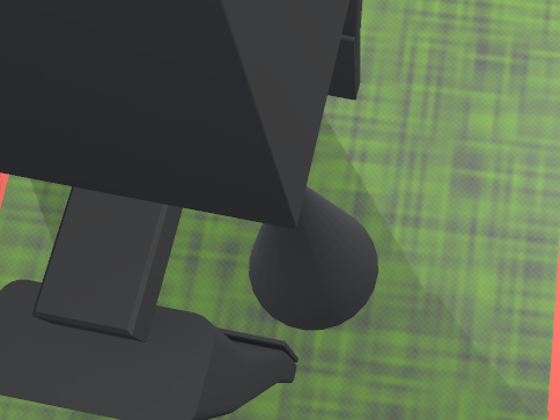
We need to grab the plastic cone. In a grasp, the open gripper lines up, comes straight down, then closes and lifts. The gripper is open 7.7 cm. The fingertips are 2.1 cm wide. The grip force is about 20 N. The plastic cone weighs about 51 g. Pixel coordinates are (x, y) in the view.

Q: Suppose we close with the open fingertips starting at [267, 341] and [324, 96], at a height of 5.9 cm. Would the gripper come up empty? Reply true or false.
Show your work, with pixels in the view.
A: Way in: clear.
The fingers overlap it by 2.3 cm from their tips.
Width at the pads: 1.7 cm
Once gripped, the pads press on it about 15° from head-on.
Weight: about 51 g
Center of mass: [308, 249], 0.0 cm horizontally from the middle of where it's gripped
The pads can hold that.
Answer: false
